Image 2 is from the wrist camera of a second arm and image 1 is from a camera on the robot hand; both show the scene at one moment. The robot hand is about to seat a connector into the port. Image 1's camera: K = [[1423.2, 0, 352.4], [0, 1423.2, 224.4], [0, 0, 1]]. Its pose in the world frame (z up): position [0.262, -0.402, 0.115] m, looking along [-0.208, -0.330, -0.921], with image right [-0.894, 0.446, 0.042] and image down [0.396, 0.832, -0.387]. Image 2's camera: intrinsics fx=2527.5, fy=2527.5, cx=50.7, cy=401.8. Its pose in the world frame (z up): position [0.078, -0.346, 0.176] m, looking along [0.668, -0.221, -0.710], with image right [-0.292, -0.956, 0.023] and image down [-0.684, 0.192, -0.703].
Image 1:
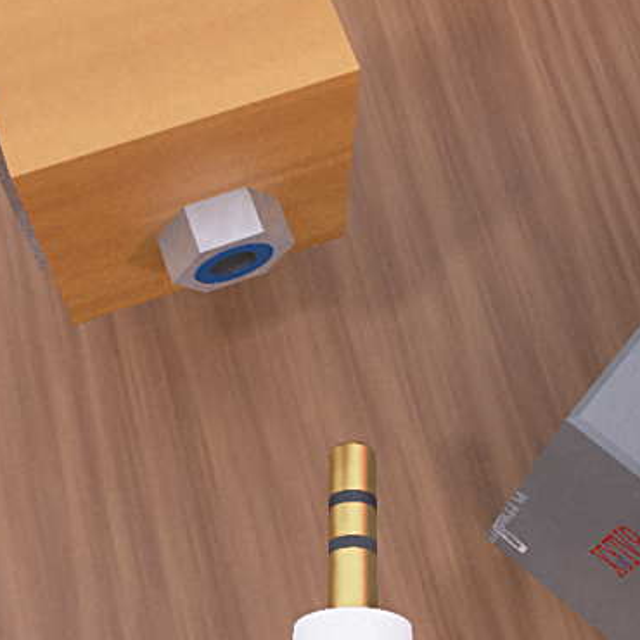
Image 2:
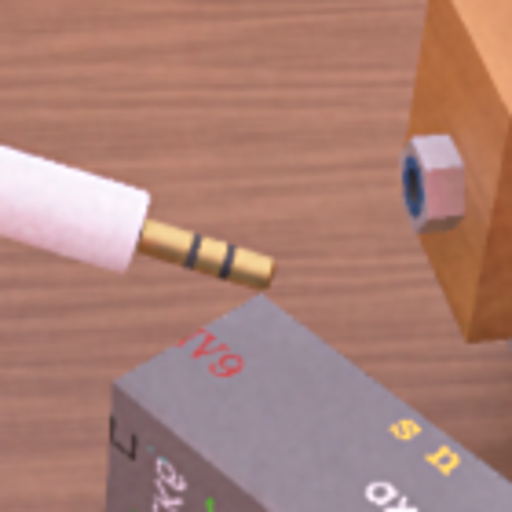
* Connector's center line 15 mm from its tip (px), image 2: [126, 230]
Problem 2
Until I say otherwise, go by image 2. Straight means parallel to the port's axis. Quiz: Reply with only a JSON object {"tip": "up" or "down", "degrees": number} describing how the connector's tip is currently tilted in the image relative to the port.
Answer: {"tip": "down", "degrees": 24}
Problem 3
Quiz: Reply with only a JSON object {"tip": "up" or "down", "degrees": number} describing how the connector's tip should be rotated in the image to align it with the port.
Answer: {"tip": "up", "degrees": 24}
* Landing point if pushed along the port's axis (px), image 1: [286, 274]
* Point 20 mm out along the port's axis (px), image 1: [326, 514]
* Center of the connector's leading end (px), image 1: [352, 448]
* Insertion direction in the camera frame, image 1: [-0.35, -0.87, 0.35]
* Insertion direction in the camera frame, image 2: [0.98, -0.12, 0.15]
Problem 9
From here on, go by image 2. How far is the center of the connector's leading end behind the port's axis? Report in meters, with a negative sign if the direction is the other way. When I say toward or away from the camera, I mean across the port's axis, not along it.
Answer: +0.0010
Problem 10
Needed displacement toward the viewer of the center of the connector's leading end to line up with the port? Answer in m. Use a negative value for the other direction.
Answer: +0.0010
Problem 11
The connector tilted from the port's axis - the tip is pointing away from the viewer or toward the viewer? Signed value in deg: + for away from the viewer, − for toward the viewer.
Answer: -7
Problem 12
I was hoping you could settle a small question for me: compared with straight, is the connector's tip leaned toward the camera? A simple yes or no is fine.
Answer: Yes
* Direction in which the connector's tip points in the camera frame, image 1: [0.00, -0.81, 0.59]
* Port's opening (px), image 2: [413, 186]
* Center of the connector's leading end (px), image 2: [271, 276]
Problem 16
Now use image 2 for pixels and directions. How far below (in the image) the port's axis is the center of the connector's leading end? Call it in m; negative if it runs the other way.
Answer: +0.0072
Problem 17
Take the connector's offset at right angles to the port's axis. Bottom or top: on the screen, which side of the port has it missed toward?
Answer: bottom
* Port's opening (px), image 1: [234, 263]
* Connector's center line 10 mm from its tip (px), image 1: [352, 574]
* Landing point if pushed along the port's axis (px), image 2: [418, 259]
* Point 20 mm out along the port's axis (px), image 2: [215, 209]
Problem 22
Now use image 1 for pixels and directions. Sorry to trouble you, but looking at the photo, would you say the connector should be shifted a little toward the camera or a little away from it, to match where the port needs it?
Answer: toward
